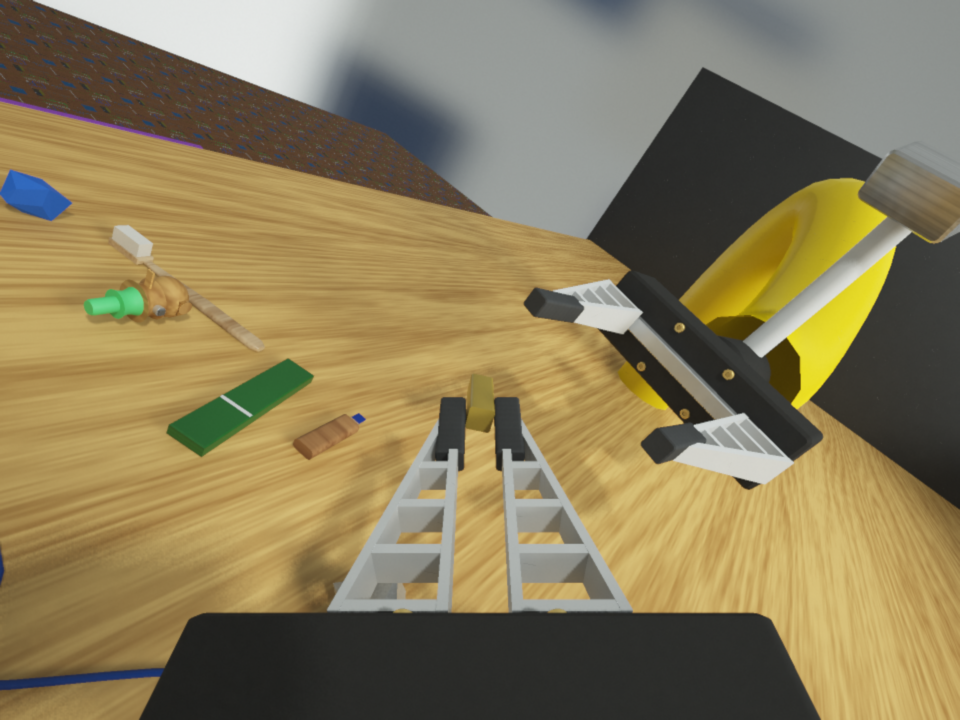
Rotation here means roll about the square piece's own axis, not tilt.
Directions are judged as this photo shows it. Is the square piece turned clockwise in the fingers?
yes
